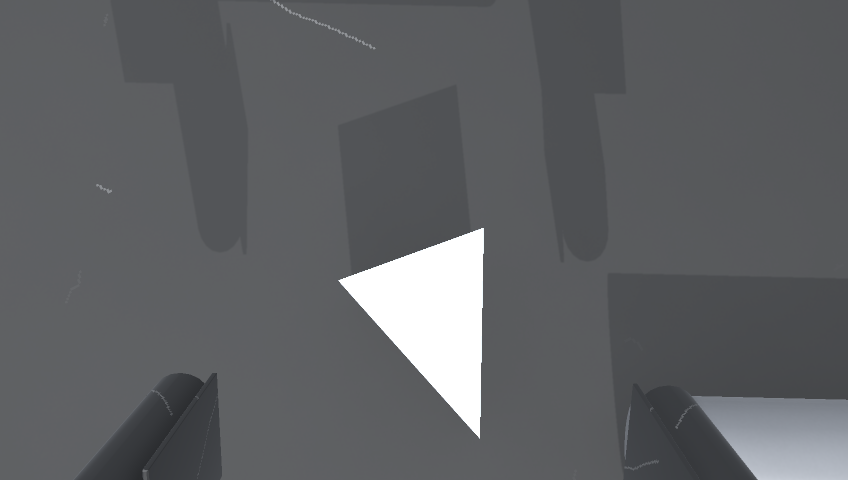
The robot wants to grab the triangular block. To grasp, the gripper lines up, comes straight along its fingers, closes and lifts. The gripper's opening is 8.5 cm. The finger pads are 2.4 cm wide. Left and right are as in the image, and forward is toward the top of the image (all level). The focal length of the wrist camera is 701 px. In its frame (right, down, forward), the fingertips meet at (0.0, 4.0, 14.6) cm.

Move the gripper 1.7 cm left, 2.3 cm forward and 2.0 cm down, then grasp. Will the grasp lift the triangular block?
Yes

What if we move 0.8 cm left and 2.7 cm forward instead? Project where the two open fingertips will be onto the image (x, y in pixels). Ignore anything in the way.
(192, 294) and (585, 304)

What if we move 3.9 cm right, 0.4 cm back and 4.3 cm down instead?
(408, 429) and (727, 438)

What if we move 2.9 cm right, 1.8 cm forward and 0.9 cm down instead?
(365, 338) and (741, 348)
